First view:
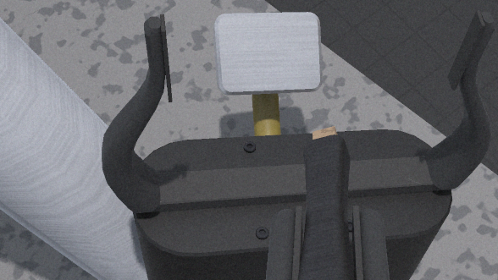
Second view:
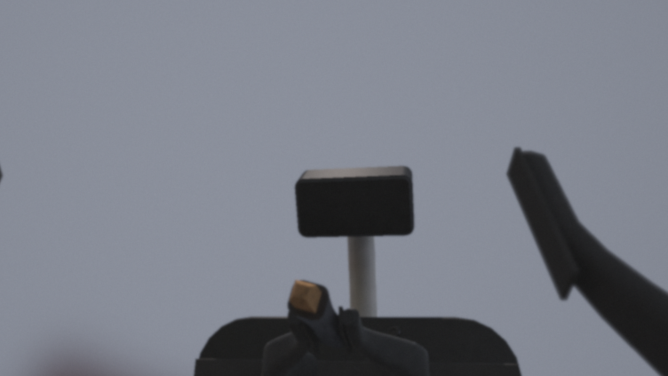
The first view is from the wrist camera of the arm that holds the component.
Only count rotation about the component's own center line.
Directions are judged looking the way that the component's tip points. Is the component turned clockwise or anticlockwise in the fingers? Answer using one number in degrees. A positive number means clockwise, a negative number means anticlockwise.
-15.7
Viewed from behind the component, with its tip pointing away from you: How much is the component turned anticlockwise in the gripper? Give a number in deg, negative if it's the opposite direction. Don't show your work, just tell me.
+15.7
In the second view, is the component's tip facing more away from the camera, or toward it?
toward
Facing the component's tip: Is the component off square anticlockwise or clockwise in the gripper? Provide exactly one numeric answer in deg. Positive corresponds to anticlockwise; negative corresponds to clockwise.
-15.7
